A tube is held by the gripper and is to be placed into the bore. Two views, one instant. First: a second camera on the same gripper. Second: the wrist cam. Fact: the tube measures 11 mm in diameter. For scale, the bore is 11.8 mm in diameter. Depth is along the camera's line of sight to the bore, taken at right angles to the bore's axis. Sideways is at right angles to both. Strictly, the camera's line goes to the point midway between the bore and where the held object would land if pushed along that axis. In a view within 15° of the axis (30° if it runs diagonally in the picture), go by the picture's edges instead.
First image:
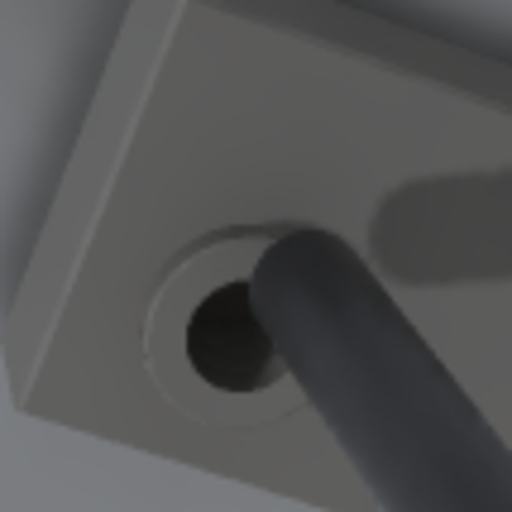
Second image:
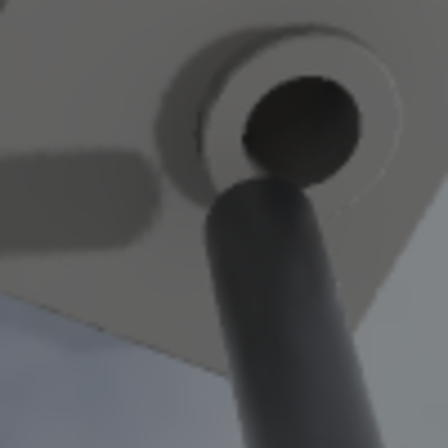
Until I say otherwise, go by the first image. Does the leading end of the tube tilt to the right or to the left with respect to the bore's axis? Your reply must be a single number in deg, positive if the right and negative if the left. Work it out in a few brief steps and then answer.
Leading end at (305,286)
30 mm back along its center line: (395,411)
If it were straight, that would be at (365,413)
The difference has a component of 27.7 px to the right
At about 12.02 px/mm, that's 27.7 / 12.02 = 2.3 mm
Its back end leans asin(2.3 / 30) = 4° that way, so its leading end points to the left
Answer: -4
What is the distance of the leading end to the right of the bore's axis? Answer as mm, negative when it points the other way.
+7.1
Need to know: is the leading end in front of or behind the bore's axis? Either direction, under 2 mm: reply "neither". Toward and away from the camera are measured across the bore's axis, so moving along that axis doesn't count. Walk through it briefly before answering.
The first image: leading end at (305,286), bore at (245,336)
The second image: leading end at (259,229), bore at (301,133)
Let g be the gap along the axis, d the offset away from the first image's camera, and s the offset to the right in the first image
s ≈ 7.1 mm
In the first image it looks -2.0 mm out along the axis: 0.4 g + 0.92 d - 0.03 s = -2.0
In the second image it looks 6.1 mm out along the axis: 0.38 g - 0.91 d - 0.16 s = 6.1
Solving: g = 7.1 mm, d = -5.0 mm
Answer: in front
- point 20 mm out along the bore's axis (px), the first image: (278,418)
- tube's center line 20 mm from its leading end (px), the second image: (278,305)
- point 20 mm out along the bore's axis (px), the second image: (341,203)
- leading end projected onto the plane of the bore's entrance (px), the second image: (248,204)
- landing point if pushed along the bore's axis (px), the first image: (293,260)
